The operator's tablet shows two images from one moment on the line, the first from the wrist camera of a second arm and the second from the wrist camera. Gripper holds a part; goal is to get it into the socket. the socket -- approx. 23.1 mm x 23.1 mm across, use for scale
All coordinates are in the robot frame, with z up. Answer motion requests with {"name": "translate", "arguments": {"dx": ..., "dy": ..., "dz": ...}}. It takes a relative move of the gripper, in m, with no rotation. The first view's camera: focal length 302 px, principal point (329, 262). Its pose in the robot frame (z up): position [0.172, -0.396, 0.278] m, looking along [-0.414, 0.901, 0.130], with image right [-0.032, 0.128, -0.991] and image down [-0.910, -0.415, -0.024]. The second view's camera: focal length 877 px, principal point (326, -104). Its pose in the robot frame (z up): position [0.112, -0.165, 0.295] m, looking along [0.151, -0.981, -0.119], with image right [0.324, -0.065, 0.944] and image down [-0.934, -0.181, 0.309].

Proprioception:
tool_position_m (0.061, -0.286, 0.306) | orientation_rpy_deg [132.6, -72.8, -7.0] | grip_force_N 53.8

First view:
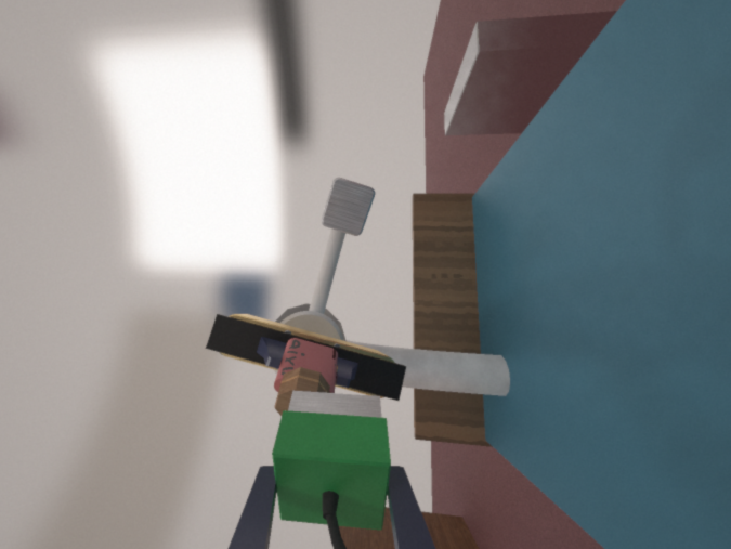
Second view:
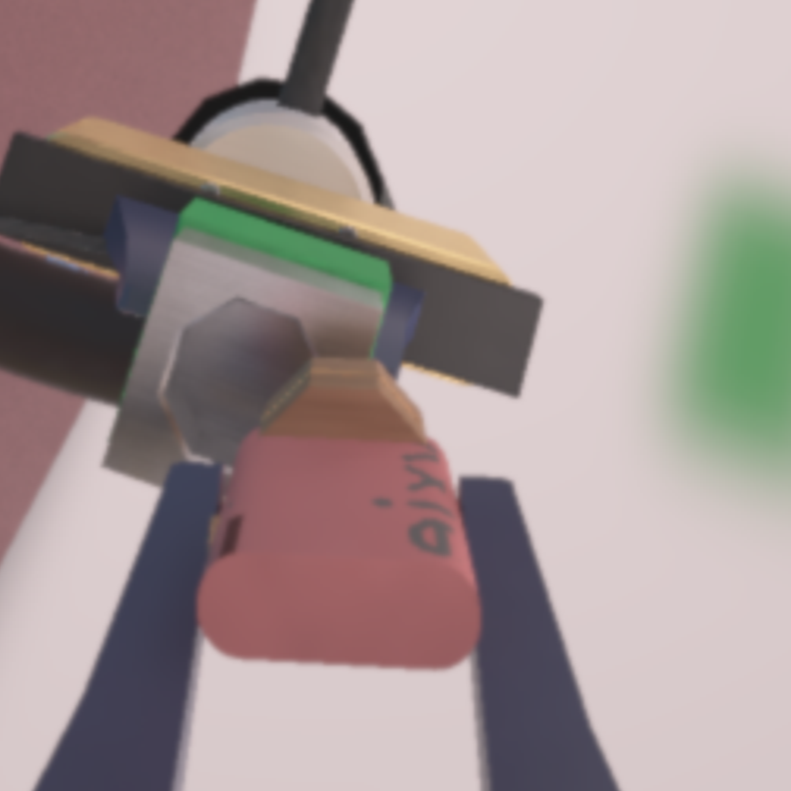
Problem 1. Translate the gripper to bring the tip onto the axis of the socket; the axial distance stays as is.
{"name": "translate", "arguments": {"dx": -0.001, "dy": 0.001, "dz": -0.016}}

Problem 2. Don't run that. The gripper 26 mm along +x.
{"name": "translate", "arguments": {"dx": 0.026, "dy": 0.000, "dz": 0.000}}
